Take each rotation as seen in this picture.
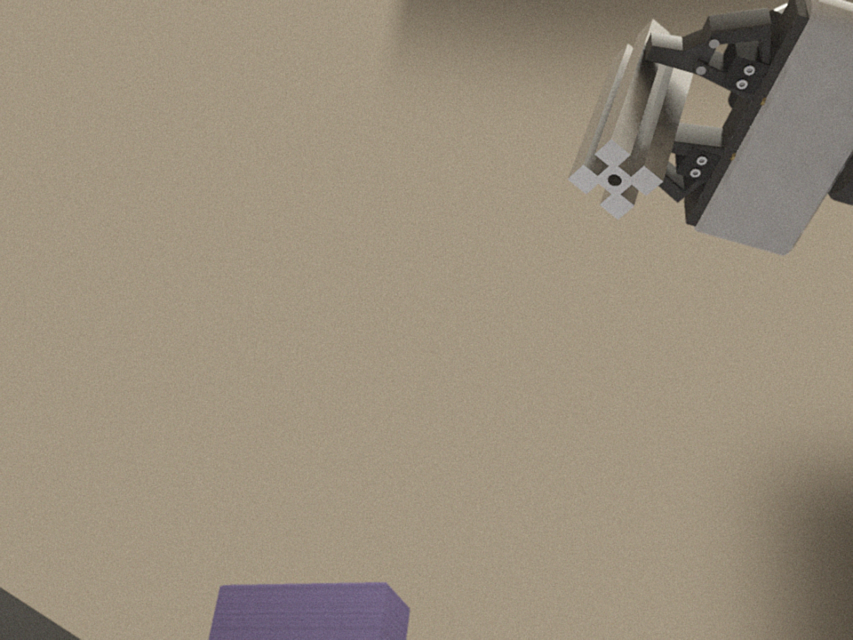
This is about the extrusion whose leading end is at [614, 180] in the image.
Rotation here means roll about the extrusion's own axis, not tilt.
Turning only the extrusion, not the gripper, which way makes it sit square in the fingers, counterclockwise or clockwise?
counterclockwise
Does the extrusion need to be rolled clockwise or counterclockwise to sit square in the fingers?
counterclockwise
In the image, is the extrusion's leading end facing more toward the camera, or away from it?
toward
